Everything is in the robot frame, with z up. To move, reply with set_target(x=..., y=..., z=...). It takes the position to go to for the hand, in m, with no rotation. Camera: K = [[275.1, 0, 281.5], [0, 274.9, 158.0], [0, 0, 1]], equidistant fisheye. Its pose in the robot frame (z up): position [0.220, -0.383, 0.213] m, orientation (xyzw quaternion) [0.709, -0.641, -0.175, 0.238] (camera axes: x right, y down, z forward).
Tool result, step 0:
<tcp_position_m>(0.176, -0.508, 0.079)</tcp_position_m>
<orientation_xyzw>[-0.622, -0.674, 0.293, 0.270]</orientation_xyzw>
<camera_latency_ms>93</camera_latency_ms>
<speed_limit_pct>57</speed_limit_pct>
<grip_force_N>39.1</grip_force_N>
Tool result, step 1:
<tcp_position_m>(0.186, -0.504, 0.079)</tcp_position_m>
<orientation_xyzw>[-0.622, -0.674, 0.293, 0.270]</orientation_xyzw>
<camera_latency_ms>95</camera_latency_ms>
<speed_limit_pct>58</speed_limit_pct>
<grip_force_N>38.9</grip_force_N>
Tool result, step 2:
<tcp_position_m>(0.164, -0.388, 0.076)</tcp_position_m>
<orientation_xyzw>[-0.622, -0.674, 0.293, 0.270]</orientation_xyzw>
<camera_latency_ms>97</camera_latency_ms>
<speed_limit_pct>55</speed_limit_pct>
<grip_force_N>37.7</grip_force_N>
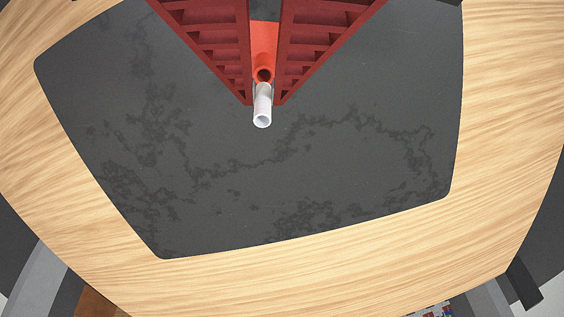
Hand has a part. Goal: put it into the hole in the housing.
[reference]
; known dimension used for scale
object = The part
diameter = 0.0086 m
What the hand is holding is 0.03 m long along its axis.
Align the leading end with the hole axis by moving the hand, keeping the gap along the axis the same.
set_target(x=0.165, y=-0.388, z=0.076)
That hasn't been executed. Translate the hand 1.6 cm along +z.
set_target(x=0.164, y=-0.388, z=0.092)
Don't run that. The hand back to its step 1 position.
set_target(x=0.186, y=-0.504, z=0.079)
